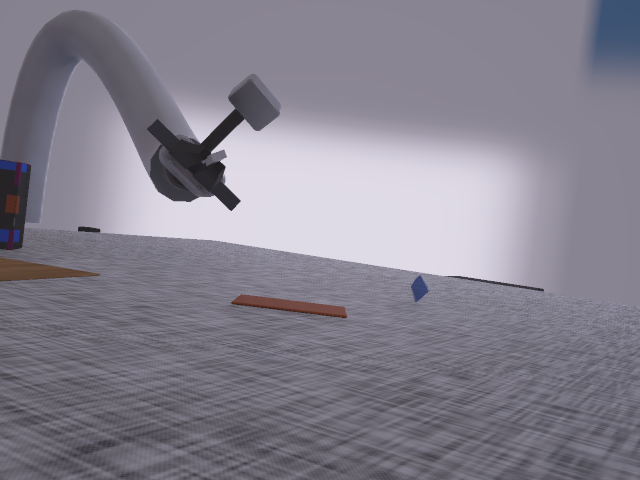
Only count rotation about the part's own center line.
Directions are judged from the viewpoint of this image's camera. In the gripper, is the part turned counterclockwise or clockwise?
clockwise
